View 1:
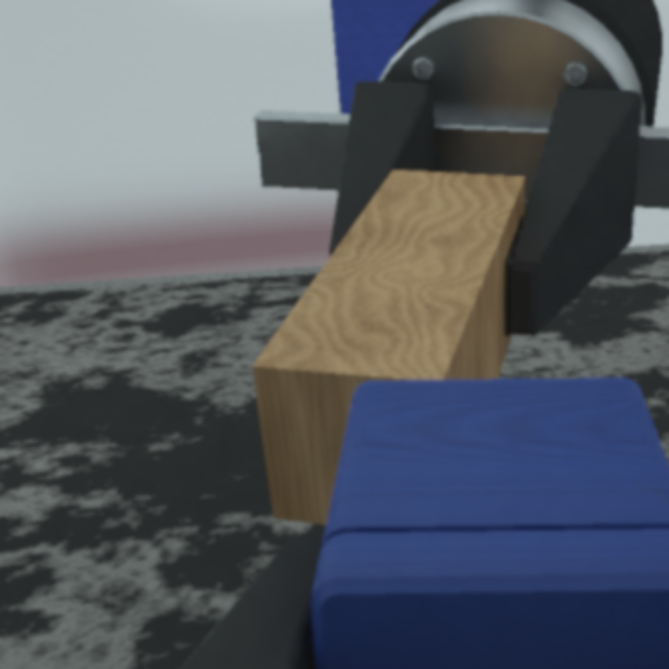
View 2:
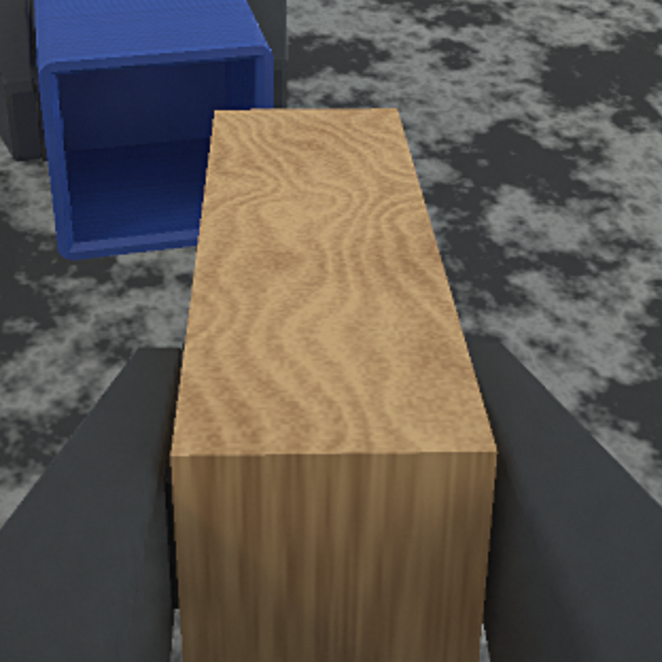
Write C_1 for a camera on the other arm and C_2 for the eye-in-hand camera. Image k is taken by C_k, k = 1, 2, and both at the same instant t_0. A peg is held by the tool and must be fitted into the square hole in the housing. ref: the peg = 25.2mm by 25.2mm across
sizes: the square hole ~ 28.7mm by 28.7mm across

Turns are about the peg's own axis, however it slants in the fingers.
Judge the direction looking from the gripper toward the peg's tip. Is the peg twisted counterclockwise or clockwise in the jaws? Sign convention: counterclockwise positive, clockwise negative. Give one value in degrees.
0
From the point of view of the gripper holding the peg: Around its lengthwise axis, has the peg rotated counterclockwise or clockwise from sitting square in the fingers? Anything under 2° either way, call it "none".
none
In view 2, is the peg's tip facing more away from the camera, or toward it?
away
